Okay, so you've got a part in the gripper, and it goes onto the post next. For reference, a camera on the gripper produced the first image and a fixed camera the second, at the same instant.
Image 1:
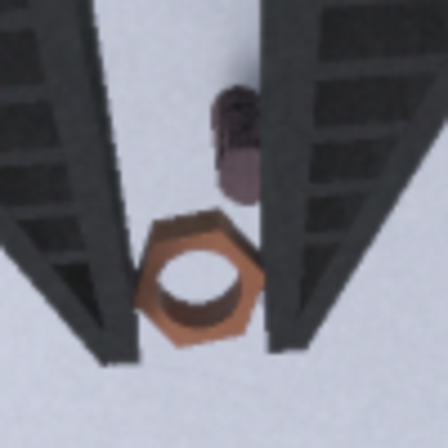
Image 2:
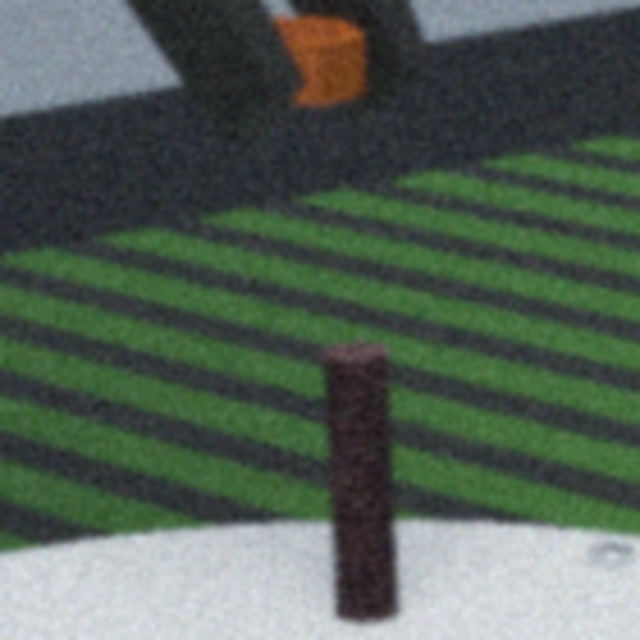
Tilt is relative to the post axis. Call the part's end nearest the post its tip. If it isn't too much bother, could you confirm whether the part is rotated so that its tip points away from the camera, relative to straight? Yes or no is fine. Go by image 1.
No
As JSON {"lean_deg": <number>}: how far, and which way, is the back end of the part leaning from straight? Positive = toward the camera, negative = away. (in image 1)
{"lean_deg": -5}
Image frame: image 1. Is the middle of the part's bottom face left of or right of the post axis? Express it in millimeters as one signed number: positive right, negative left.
-5
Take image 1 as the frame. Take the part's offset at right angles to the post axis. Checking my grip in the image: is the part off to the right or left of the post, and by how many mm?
Left, 5 mm
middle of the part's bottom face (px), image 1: [197, 264]
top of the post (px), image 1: [248, 177]
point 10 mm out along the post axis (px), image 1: [252, 210]
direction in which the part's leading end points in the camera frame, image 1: [-0.04, -0.35, 0.93]
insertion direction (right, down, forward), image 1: [-0.03, -0.27, 0.96]
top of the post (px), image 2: [355, 349]
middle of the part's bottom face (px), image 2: [296, 91]
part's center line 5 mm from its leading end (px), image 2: [297, 32]
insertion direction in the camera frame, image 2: [0.02, 0.96, 0.26]
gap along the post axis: 23 mm
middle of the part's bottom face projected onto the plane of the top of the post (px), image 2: [309, 361]
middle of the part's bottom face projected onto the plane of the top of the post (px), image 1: [192, 183]
